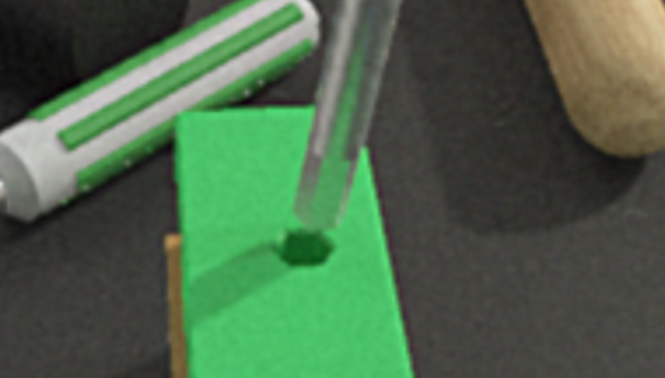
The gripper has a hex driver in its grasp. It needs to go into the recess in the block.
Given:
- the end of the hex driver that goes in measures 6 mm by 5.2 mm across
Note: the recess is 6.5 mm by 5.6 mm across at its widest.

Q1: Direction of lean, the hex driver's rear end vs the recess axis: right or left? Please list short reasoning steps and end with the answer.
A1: Tip at [317, 216]
20 mm back along its center line: [353, 66]
If it were straight, that would be at [322, 63]
The difference has a component of 31.8 px right
At about 9.88 px/mm, that's 31.8 / 9.88 = 3.2 mm
Its rear end leans asin(3.2 / 20) = 9° that way, so its tip points left
Answer: Right
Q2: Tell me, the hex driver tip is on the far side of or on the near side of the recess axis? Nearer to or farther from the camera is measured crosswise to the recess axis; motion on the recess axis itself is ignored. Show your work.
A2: Tip at [317, 216], recess at [303, 247]
Gap along the axis ≈ 2.7 mm
Pushed straight in, it lands at [316, 235]
Its miss has a component of 12.1 px to the far side
Scale that way ≈ 5.92 px/mm
Offset = 12.1 / 5.92 = 2.0 mm
Answer: Far side
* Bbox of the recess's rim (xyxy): [275, 230, 331, 265]
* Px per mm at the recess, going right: 9.2
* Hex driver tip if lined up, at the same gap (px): [303, 228]
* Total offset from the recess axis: 2.5 mm
